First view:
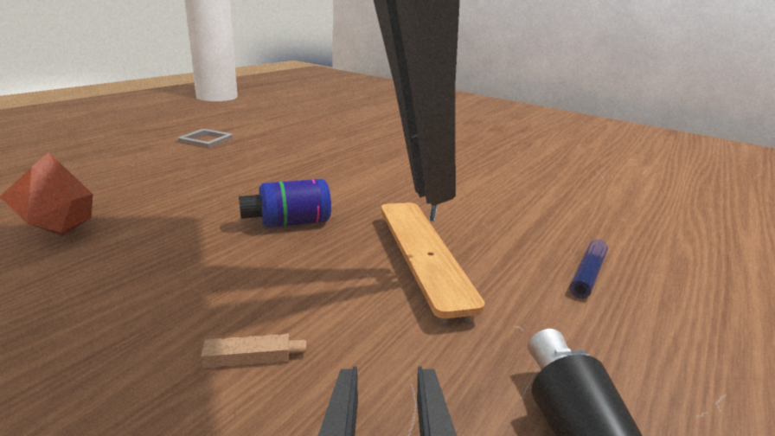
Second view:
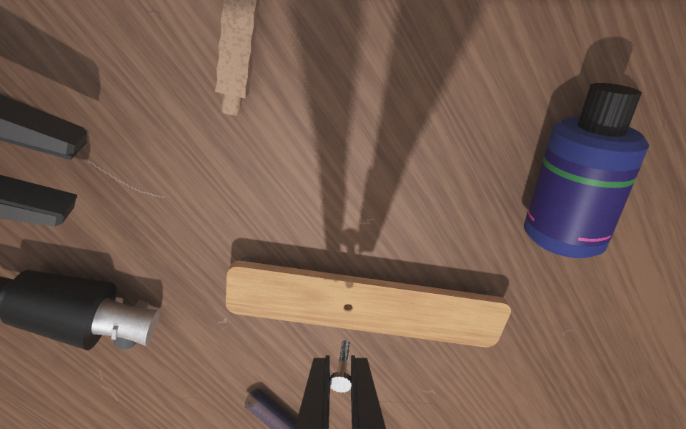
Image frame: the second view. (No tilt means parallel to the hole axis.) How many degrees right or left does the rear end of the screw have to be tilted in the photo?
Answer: 5° right.
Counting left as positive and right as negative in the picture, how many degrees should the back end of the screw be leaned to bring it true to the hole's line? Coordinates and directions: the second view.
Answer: -5°
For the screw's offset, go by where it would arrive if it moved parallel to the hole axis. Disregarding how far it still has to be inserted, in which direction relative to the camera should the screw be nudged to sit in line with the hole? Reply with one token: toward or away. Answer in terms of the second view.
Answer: away
